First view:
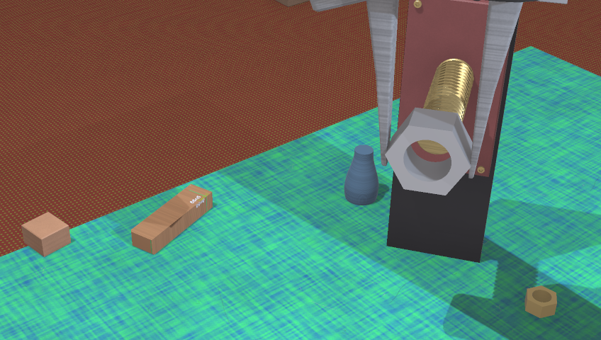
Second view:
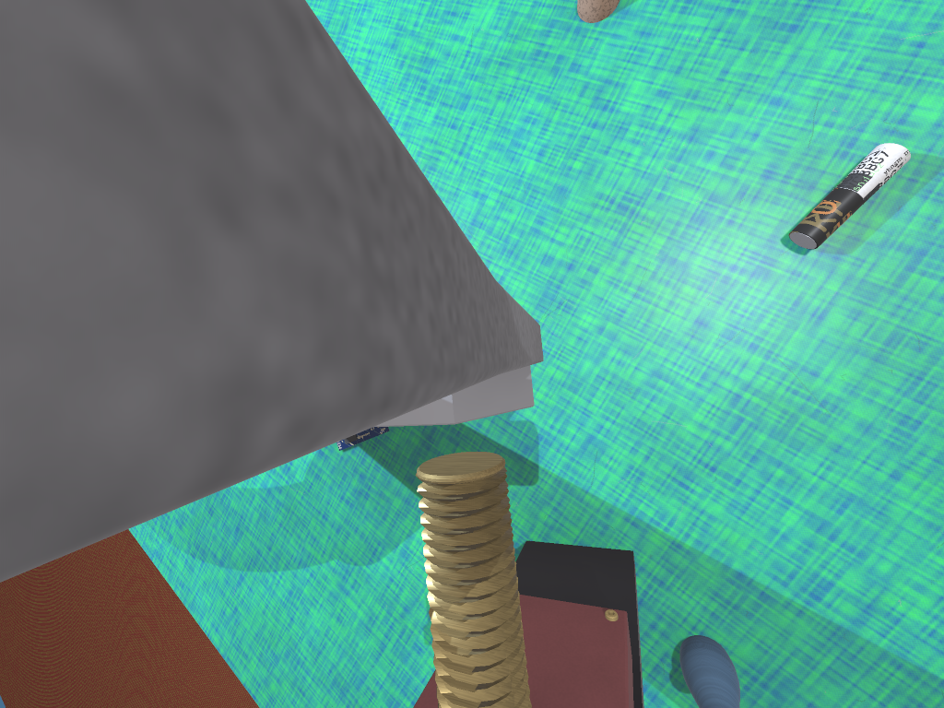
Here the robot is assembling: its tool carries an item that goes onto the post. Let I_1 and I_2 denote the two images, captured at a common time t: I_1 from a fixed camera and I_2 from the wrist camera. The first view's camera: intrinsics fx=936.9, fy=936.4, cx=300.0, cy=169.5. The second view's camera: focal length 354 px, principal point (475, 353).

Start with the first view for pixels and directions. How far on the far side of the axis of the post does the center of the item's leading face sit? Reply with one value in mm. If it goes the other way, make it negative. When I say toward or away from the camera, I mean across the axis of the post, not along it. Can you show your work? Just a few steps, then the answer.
The first view: leading end at (433, 141), post at (436, 136)
The second view: leading end at (446, 410), post at (460, 462)
Let g be the gap along the axis, d the offset away from the first view's camera, and s the offset to the right in the first view
s ≈ -0.7 mm
In the first view it looks 2.9 mm out along the axis: 0.51 g + 0.86 d = 2.9
In the second view it looks 12.6 mm out along the axis: 0.97 g + 0.21 d + 0.14 s = 12.6
Solving: g = 14.2 mm, d = -5.0 mm
Final answer: -5.0
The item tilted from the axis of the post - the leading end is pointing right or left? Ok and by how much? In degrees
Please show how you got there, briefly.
Leading end at (433, 141)
20 mm back along its center line: (427, 160)
If it were straight, that would be at (427, 160)
The difference has a component of 0.3 px left
At about 1.96 px/mm, that's 0.3 / 1.96 = 0.2 mm
Its rear end leans asin(0.2 / 20) = 1° that way, so its leading end points right
Final answer: Right, 1°
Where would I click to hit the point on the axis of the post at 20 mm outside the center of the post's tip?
(430, 155)
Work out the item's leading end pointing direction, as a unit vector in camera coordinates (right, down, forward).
[0.27, -0.51, 0.82]
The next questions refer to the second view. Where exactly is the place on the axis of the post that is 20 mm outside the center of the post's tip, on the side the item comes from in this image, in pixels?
(453, 385)
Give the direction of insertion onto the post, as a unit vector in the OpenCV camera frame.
[0.10, 0.99, -0.04]
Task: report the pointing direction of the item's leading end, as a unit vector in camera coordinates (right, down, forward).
[0.10, 0.99, -0.03]
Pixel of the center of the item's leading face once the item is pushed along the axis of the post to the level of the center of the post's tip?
(451, 468)
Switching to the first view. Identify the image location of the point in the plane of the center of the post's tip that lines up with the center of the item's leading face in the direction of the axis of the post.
(437, 129)
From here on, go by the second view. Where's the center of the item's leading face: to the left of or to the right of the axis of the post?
Left
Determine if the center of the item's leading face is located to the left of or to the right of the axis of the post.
Left
